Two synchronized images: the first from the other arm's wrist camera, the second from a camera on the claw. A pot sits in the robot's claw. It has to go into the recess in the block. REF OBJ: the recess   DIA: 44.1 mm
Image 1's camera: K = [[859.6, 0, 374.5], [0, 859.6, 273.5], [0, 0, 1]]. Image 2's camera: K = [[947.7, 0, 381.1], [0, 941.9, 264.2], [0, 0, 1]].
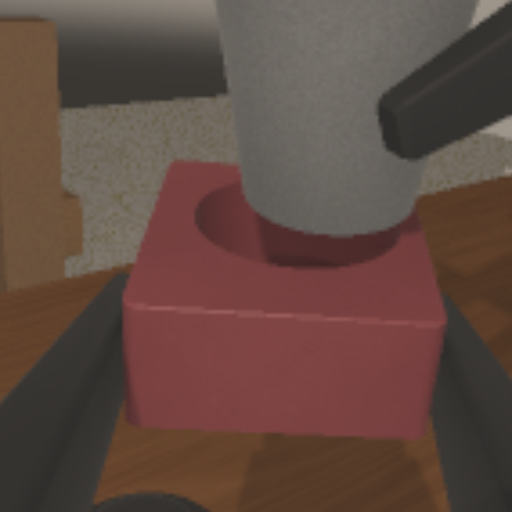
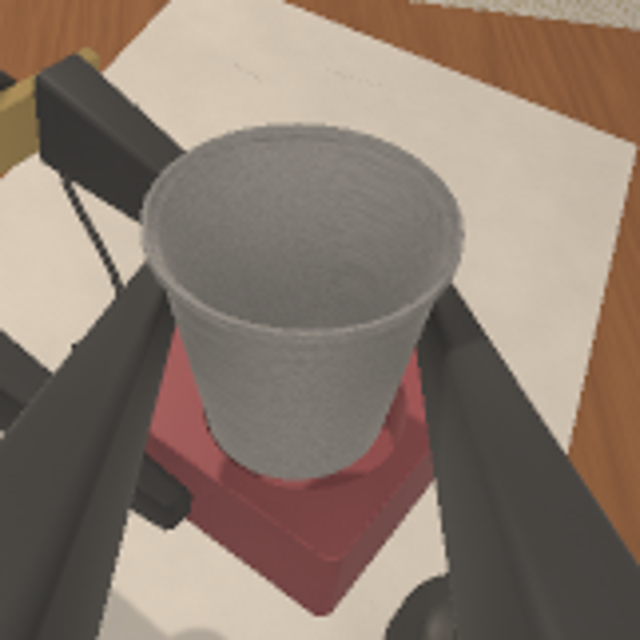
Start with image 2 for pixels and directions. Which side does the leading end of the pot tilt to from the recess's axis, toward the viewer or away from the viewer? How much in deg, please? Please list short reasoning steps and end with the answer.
If it were straight, the pot would be seen about 35° from end-on
It's seen about 38° from end-on
Its tail end leans 38 - 35 = 3° away from the viewer, so its leading end points toward the viewer
So: 3 deg toward
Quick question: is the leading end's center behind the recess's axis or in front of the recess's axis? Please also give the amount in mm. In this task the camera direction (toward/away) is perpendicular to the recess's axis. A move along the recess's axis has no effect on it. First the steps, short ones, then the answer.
Image 2: leading end at [296, 405], recess at [306, 398]
Image 1: leading end at [329, 192], recess at [299, 218]
Let g be the gap along the axis, d the offset away from image 2's camera, and s the offset to the right in image 2
s ≈ -1.8 mm
In image 2 it looks -1.5 mm out along the axis: 0.58 g + 0.82 d + 0.01 s = -1.5
In image 1 it looks 6.1 mm out along the axis: 0.9 g - 0.24 d + 0.36 s = 6.1
Solving: g = 5.9 mm, d = -6.0 mm
So: 6.0 mm in front
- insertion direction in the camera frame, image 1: [-0.12, 0.87, 0.48]
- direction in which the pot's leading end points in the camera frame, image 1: [-0.10, 0.84, 0.53]
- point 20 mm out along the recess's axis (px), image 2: [312, 341]
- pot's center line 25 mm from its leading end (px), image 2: [300, 323]
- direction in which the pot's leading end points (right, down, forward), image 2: [-0.09, 0.72, 0.68]
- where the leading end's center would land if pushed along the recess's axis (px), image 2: [294, 421]
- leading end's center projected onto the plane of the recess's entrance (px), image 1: [327, 217]
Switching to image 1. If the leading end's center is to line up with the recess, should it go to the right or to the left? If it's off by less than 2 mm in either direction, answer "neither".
left
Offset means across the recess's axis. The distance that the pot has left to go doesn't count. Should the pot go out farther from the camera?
No
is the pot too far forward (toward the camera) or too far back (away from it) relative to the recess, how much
too far back, 2.0 mm
